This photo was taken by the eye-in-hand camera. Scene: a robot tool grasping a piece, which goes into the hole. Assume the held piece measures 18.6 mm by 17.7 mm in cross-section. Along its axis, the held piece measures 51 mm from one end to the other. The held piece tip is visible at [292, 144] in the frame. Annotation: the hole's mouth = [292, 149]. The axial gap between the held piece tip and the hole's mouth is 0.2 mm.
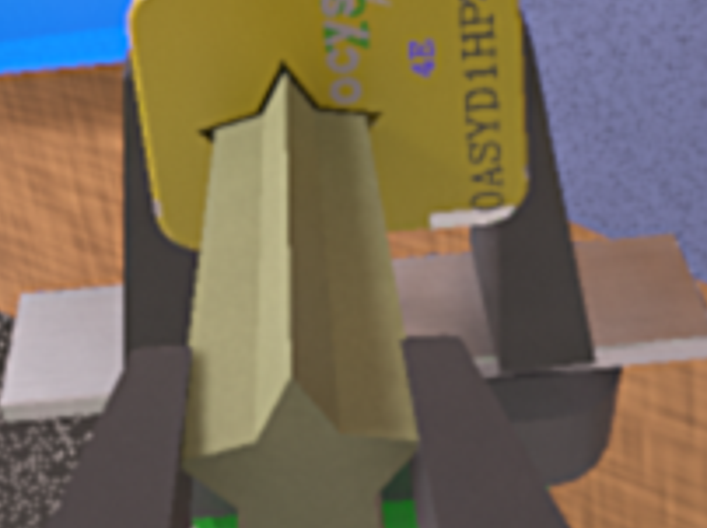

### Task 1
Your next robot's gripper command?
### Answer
It's lined up and straight, so guide it straight in.
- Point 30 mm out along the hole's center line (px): [298, 306]
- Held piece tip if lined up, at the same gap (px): [292, 149]
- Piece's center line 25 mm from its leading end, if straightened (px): [297, 269]
